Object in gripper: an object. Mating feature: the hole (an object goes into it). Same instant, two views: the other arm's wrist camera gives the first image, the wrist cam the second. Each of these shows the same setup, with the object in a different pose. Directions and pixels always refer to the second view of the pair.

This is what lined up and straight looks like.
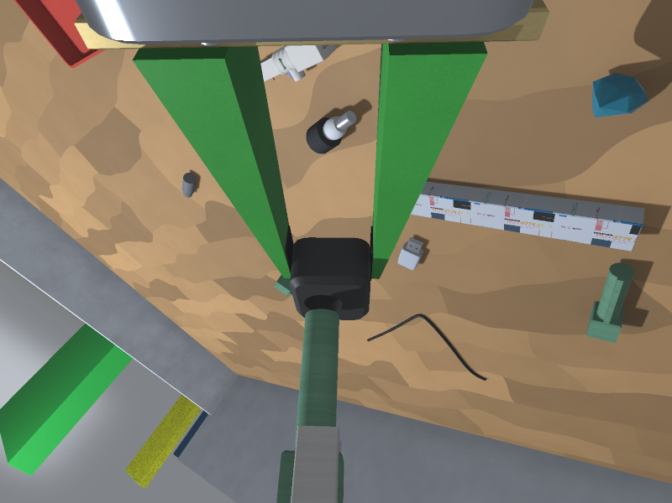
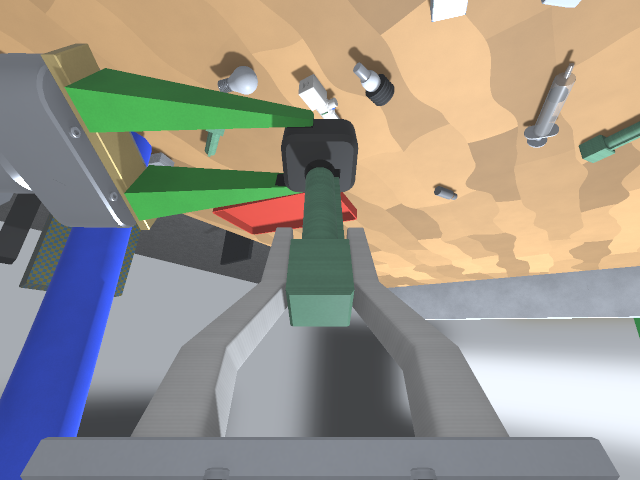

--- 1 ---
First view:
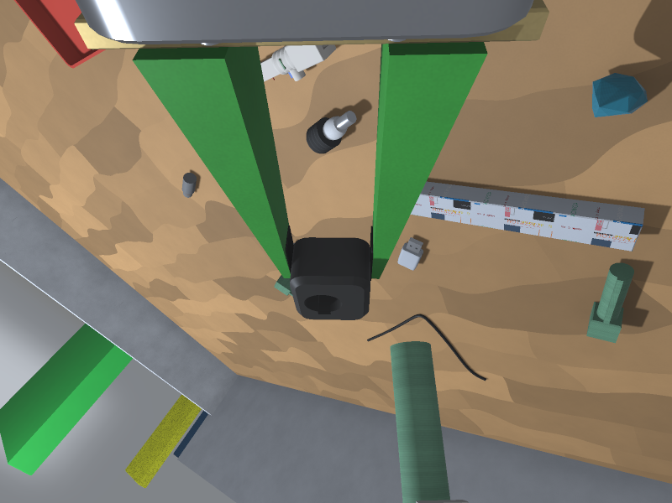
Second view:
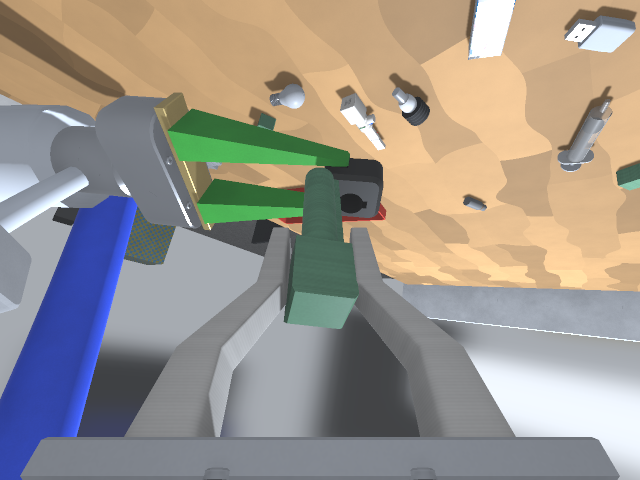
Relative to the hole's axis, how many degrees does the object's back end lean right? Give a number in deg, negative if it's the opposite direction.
8

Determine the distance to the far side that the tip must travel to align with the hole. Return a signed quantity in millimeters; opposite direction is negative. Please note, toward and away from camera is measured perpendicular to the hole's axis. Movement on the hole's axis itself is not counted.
29.9

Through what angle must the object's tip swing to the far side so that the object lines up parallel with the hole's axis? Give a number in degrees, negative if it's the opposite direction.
-4

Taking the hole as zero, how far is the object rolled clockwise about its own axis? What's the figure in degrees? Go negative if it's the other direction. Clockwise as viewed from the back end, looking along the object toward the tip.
12

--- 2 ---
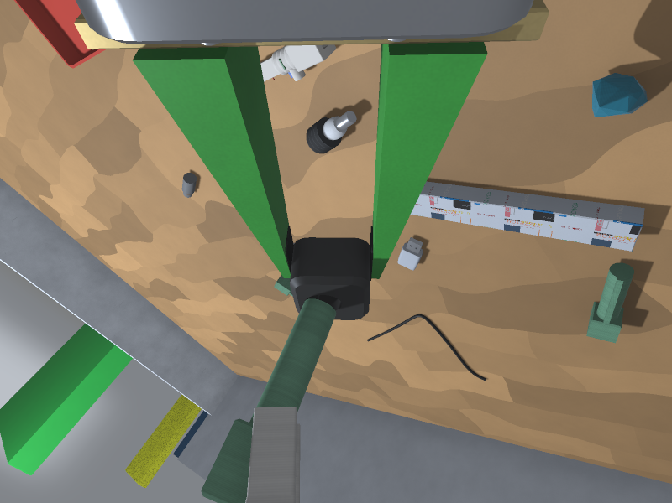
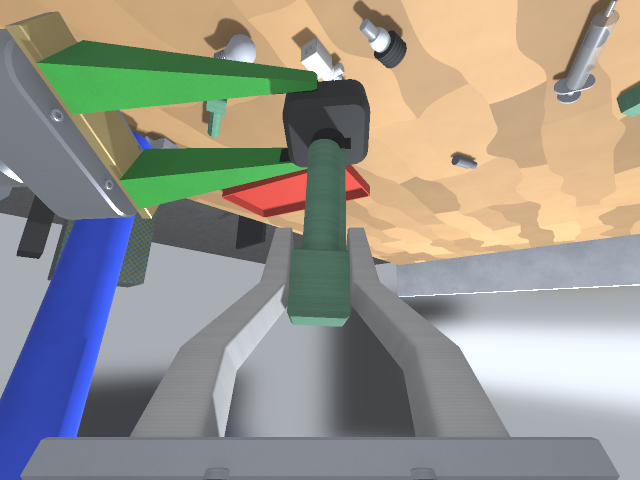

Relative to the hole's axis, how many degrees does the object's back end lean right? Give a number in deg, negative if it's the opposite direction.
-3

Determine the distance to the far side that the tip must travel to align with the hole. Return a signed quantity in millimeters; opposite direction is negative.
-0.9

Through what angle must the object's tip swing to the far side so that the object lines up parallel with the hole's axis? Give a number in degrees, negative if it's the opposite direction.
18

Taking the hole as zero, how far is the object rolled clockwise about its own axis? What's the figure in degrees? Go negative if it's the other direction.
6

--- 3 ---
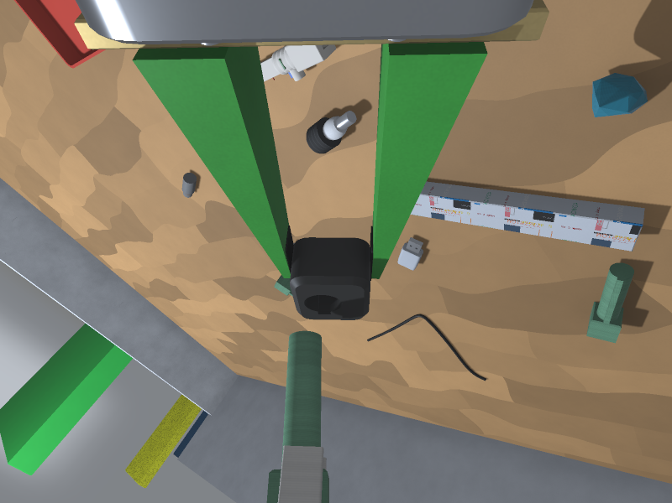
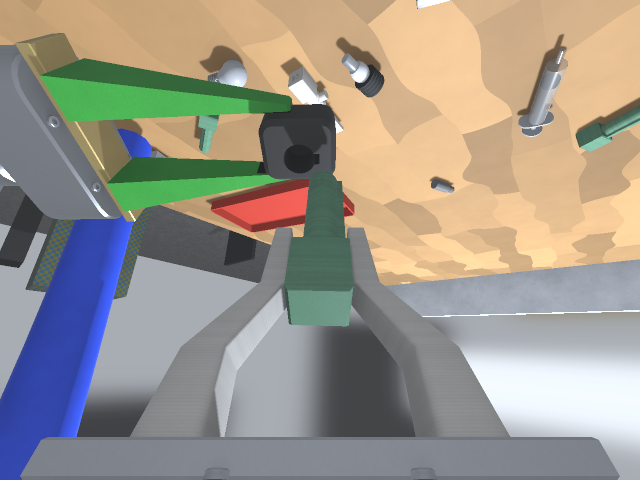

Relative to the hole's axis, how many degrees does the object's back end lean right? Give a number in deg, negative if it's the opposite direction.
-2

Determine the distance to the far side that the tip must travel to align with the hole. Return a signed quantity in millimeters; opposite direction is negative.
-6.6

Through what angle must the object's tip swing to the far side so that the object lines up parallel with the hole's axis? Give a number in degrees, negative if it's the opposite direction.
-3

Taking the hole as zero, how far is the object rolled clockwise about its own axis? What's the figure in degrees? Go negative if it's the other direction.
1

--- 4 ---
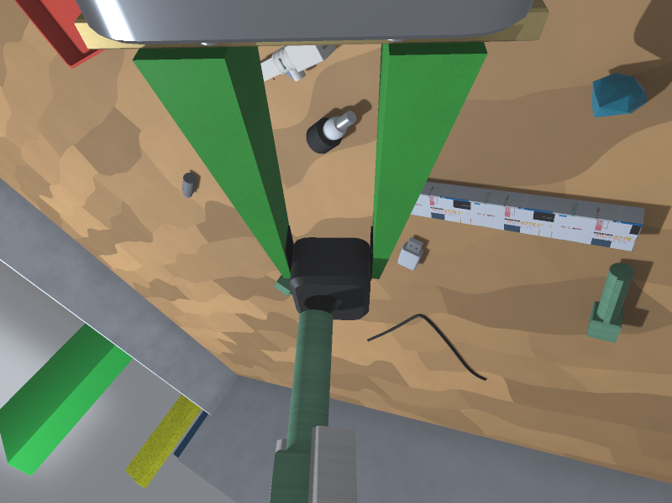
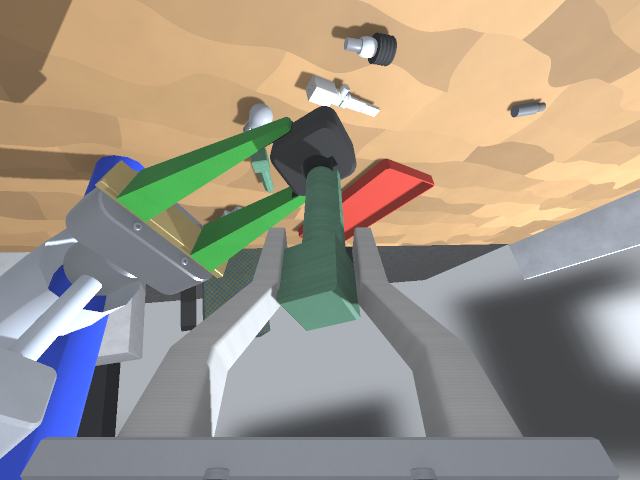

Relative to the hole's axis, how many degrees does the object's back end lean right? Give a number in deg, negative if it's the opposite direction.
0

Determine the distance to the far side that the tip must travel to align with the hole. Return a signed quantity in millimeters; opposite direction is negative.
-1.8

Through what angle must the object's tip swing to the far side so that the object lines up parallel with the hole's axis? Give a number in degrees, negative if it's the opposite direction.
1

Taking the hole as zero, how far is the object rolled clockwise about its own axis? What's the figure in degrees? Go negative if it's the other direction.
5

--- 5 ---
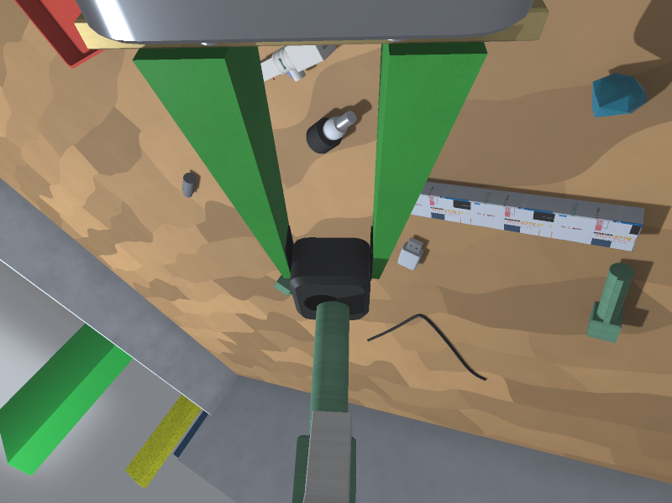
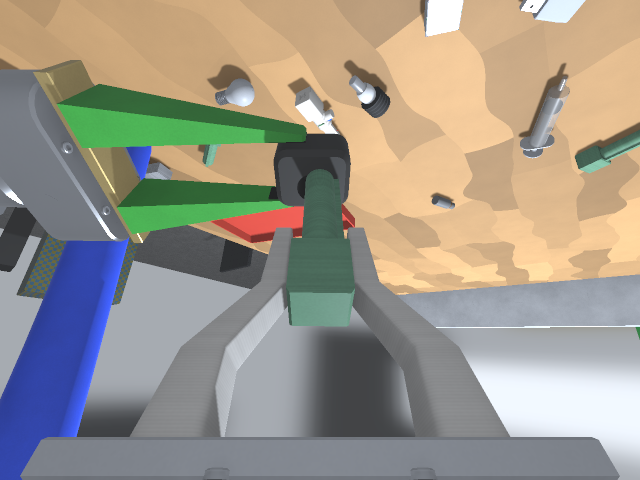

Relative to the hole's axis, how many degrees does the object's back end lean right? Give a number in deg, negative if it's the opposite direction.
0

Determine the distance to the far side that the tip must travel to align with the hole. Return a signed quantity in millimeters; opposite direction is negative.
4.0

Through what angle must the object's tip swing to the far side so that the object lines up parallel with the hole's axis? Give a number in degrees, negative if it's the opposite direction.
0

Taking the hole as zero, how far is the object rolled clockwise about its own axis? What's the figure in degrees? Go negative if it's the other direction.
1
